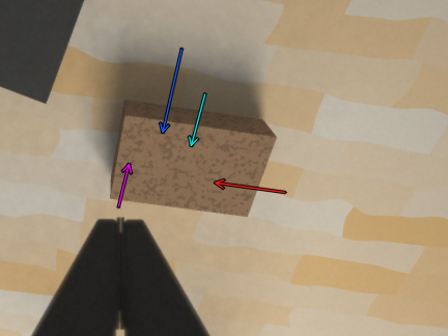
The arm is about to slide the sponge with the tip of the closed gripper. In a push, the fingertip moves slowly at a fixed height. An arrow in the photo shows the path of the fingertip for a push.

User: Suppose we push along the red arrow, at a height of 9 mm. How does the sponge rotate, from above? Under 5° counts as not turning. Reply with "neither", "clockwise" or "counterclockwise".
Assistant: clockwise
